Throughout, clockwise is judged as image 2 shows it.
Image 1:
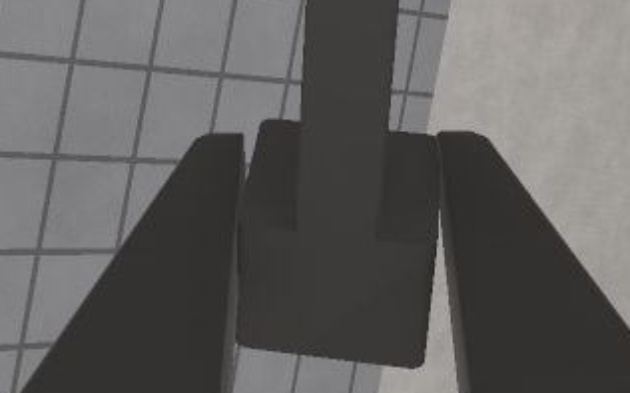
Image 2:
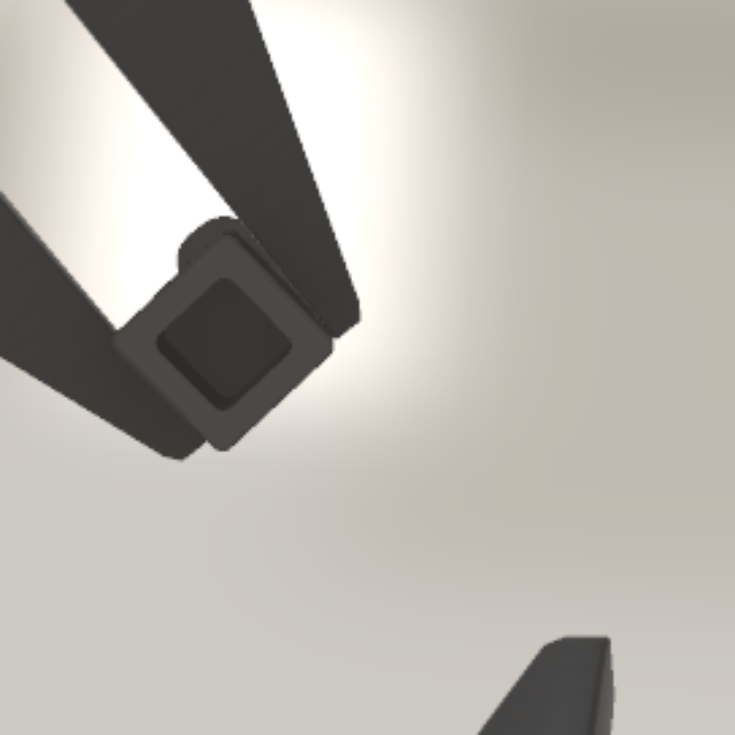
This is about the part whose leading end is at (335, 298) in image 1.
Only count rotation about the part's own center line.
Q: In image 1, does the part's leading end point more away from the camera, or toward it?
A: Away
